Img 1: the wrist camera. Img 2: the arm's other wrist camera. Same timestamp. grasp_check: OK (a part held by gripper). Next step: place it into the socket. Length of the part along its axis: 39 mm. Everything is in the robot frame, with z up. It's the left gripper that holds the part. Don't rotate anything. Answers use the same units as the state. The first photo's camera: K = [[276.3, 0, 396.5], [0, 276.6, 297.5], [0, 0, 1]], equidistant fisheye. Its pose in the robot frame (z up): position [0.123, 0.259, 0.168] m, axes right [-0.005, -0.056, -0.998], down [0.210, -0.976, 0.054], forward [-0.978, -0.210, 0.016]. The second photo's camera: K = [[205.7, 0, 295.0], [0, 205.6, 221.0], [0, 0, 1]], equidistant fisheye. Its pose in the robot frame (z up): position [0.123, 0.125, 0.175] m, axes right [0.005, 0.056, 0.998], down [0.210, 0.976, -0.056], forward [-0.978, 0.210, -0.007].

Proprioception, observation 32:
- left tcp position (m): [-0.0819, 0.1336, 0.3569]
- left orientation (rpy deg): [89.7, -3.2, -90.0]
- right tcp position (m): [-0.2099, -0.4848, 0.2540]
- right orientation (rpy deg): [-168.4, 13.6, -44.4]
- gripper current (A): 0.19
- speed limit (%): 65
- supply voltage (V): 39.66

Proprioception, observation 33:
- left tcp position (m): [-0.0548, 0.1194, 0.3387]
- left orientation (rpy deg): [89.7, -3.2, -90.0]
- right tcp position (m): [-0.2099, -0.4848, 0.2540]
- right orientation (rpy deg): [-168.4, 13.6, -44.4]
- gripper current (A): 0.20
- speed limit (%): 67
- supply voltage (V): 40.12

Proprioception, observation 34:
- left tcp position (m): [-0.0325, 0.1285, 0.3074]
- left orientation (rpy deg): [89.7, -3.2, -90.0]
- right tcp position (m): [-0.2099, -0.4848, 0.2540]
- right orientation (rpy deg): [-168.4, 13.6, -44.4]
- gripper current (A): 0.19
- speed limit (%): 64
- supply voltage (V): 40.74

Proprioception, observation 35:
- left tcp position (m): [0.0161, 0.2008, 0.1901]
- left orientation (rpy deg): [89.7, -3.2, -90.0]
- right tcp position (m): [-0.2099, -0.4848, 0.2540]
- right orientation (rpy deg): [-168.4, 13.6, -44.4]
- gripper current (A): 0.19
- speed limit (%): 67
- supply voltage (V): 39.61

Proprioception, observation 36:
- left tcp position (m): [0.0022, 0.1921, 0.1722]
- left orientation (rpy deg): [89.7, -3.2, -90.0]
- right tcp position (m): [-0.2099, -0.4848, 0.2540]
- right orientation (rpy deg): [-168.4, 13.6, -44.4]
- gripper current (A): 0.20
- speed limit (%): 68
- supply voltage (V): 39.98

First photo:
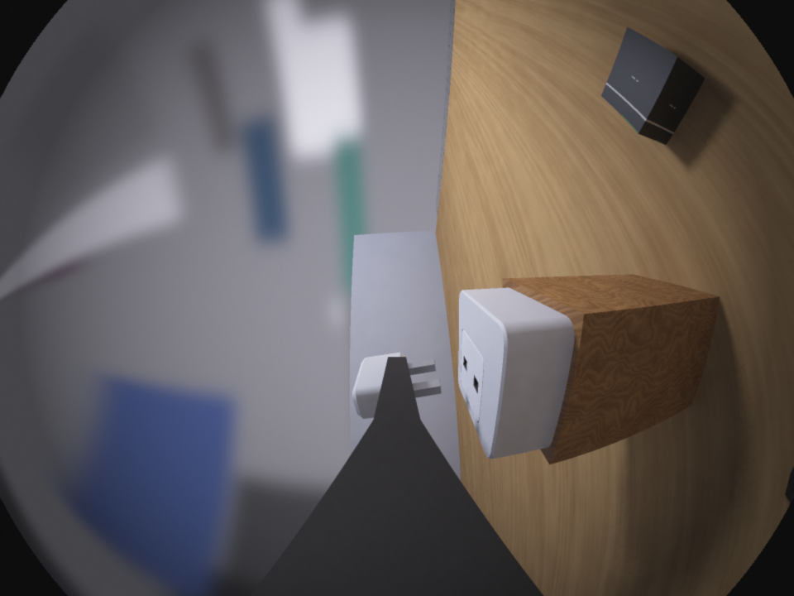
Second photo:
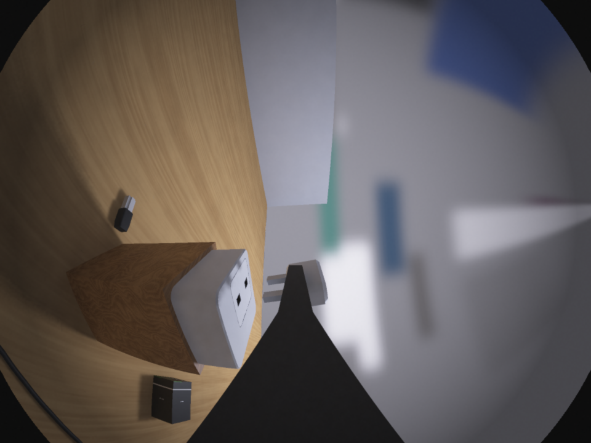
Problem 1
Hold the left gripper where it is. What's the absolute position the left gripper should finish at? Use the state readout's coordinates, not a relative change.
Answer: [0.0022, 0.1921, 0.1722]

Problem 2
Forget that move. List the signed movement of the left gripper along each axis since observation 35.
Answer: [-0.0139, -0.0087, -0.0179]
